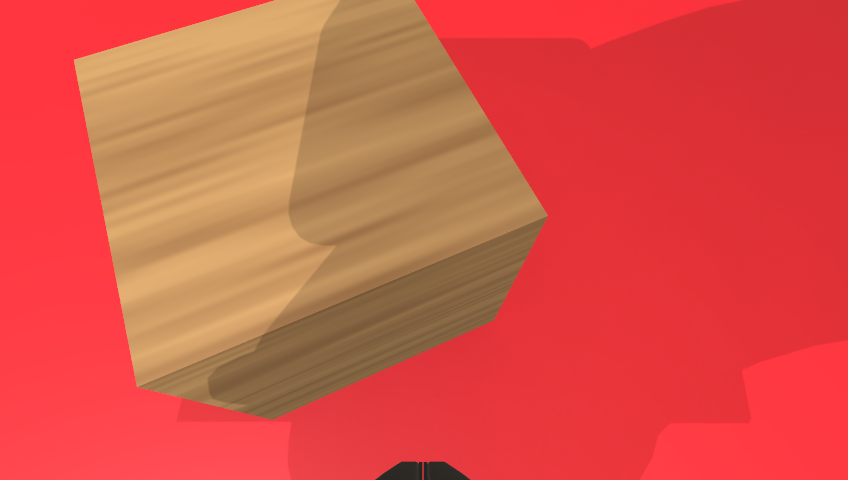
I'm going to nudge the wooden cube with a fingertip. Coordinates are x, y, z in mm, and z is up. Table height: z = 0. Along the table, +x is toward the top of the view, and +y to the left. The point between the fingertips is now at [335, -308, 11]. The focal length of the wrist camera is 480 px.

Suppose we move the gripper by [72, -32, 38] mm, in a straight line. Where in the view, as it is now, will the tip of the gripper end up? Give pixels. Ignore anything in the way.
[586, 72]

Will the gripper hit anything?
Yes
